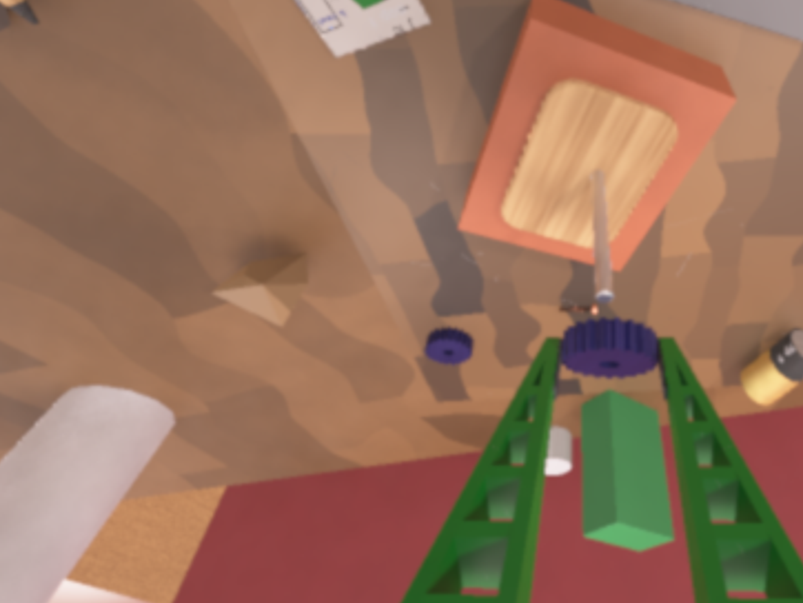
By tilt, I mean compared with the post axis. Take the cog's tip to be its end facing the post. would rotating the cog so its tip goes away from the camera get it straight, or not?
yes
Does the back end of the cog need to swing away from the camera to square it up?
No
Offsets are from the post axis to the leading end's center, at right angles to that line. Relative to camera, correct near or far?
Near
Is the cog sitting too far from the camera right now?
Yes
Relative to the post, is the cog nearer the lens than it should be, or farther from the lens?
Farther
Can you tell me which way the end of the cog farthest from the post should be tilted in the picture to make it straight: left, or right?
Right
